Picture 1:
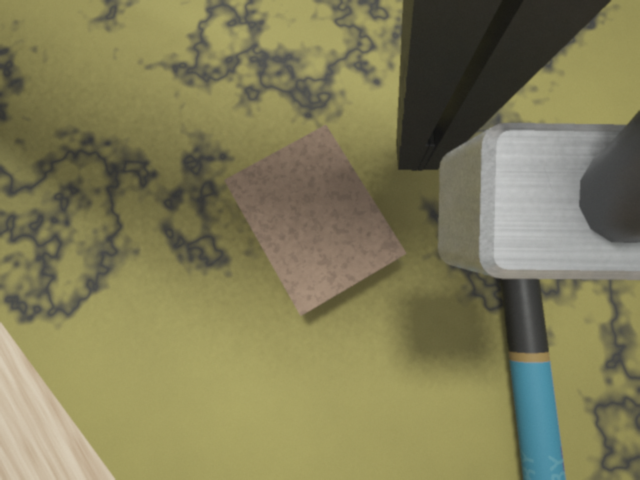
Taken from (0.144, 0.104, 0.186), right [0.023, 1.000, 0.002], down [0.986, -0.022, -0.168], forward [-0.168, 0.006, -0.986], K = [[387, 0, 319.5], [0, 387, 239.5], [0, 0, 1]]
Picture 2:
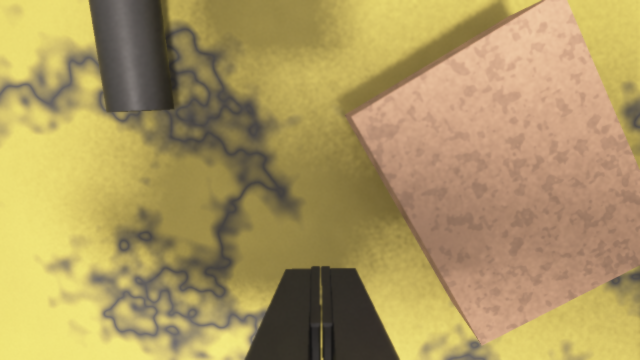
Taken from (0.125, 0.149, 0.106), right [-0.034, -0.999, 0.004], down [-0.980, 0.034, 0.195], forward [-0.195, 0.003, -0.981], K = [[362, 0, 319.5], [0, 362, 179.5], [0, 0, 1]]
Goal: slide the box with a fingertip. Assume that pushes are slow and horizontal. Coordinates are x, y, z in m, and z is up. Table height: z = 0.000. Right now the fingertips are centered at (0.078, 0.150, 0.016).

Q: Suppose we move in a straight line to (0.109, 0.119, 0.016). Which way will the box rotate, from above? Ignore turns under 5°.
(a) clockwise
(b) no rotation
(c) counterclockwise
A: a

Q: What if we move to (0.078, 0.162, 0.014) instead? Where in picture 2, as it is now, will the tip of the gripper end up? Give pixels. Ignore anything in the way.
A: (275, 283)

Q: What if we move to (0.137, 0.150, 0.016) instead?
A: (312, 57)
